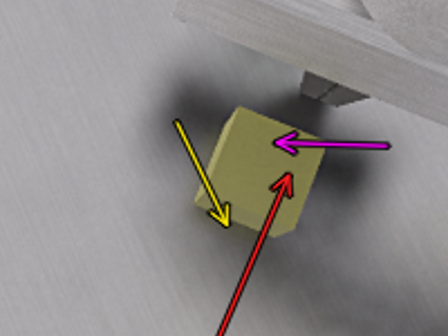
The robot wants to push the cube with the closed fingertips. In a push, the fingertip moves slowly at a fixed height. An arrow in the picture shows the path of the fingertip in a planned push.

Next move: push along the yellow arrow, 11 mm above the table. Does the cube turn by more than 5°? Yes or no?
Yes

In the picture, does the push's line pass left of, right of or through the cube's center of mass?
Left of it

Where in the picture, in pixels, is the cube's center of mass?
[257, 174]

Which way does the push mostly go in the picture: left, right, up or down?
down

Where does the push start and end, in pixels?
From [176, 122] to [226, 224]
